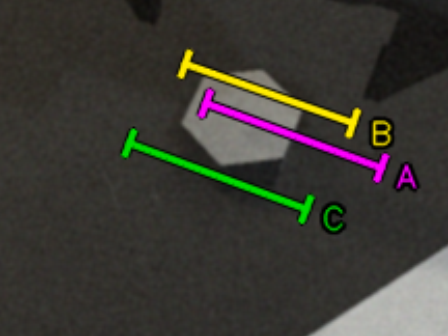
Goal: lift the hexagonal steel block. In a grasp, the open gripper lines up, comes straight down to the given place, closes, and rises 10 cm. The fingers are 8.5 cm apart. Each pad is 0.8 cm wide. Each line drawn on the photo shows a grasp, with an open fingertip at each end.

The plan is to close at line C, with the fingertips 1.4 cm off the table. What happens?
It slips out as the fingers close.
